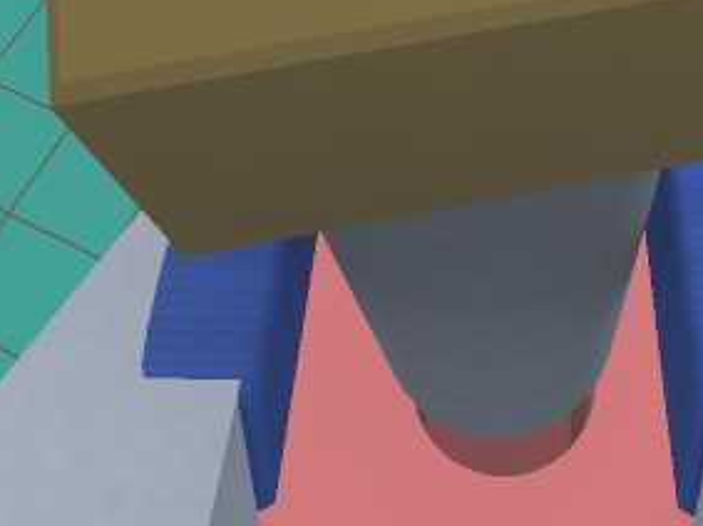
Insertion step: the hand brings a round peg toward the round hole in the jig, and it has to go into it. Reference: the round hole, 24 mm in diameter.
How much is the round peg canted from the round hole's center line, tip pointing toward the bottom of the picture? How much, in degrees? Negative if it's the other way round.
1

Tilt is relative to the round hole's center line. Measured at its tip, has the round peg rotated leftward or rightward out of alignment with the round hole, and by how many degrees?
Rightward, 2°

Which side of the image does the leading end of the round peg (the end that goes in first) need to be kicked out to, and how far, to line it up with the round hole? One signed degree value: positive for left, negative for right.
2°

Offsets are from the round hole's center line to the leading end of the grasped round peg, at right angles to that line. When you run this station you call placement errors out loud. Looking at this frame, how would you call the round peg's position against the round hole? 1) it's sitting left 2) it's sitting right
1

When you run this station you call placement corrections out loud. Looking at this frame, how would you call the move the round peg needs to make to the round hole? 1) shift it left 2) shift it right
2

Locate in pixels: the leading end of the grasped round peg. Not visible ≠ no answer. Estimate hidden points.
(498, 321)

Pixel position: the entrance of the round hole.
(504, 380)

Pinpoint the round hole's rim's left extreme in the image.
(412, 379)

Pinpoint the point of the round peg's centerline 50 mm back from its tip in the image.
(481, 150)

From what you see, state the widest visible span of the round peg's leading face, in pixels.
191 px

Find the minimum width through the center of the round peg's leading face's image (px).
189 px

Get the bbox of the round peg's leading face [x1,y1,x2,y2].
[403, 229, 593, 419]

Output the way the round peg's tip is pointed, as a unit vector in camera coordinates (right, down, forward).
[0.01, 0.43, 0.90]

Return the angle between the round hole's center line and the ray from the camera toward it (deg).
9°

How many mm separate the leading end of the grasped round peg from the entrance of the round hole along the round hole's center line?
Unclear from nearly end-on: probably 25 to 43 mm. A look from the side would help.

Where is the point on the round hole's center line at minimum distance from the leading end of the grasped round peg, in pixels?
(511, 321)

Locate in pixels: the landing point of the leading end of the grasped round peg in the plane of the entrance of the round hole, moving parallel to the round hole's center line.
(493, 380)

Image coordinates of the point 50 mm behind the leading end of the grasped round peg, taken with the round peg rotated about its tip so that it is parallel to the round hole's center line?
(511, 167)
